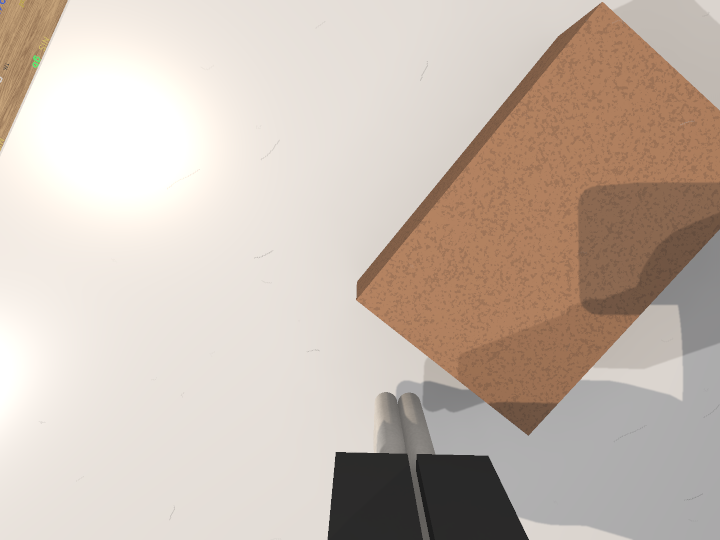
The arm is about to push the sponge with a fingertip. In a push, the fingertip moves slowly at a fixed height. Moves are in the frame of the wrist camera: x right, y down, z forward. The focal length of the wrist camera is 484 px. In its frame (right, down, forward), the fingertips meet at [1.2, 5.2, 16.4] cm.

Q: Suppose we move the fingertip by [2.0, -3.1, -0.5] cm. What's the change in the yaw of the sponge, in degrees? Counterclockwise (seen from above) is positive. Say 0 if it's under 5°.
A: 0

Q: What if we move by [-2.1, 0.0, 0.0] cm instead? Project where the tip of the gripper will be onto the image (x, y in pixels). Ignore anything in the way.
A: [335, 422]

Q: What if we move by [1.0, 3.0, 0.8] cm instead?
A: [422, 498]
